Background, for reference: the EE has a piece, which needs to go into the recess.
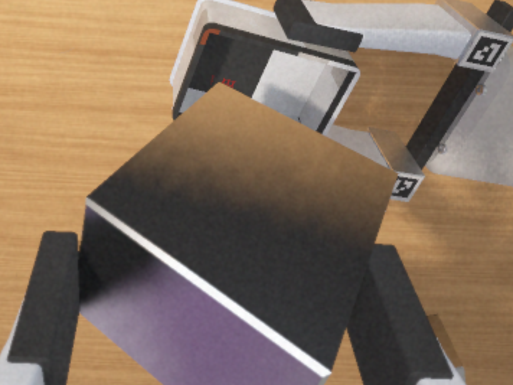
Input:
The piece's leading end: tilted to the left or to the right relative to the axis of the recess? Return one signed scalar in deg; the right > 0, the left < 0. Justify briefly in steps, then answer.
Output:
Leading end at [283, 170]
50 mm back along its center line: [208, 282]
If it were straight, that would be at [325, 326]
The difference has a component of 102.5 px to the left
At about 4.2 px/mm, that's 102.5 / 4.2 = 24.4 mm
Its tail end leans asin(24.4 / 50) = 29° that way, so its leading end points to the right
=> +29
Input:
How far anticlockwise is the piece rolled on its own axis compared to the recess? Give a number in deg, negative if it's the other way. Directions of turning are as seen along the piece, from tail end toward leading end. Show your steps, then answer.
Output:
Across its leading end, its midline runs from [209, 128] to [369, 218]
Matched to the recess, that would run from [212, 122] to [365, 225]
So it's rolled about 6° anticlockwise
=> +6
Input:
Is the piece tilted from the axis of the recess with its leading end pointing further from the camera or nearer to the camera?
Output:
further
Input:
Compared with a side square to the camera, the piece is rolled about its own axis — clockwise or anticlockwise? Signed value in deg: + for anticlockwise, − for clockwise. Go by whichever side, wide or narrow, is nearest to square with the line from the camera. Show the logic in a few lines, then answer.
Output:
Across its leading end, its midline runs from [209, 128] to [369, 218]
Square to the camera, that would run from [213, 119] to [363, 228]
So it's rolled about 9° anticlockwise
=> +9
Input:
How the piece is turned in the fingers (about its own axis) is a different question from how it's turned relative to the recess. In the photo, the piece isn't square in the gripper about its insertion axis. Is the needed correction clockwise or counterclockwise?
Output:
Counterclockwise
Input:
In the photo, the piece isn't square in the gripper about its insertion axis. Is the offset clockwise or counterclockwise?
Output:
Clockwise
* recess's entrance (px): [263, 96]
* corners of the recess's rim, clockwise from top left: [209, 32], [356, 72], [311, 152], [176, 119]
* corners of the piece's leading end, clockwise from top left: [222, 84], [394, 172], [347, 260], [198, 169]
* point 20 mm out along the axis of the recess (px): [272, 129]
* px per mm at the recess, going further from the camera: 2.1
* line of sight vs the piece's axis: 41°
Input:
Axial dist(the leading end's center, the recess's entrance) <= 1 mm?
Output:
no
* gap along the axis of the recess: 41.2 mm
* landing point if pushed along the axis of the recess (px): [263, 95]
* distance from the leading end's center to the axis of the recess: 0.7 mm
